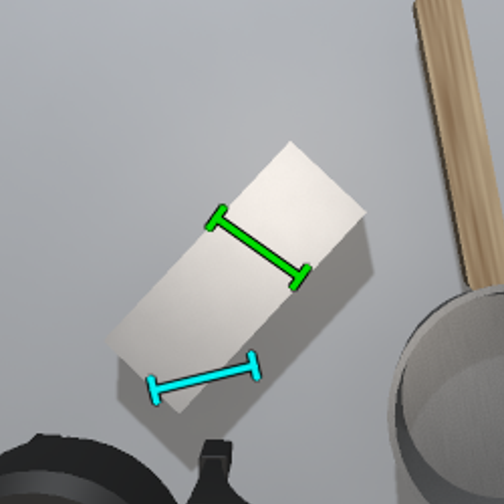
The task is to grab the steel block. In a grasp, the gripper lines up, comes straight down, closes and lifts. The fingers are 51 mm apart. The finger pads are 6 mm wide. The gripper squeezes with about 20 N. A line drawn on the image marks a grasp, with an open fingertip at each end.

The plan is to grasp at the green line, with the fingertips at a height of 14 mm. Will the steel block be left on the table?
Yes.
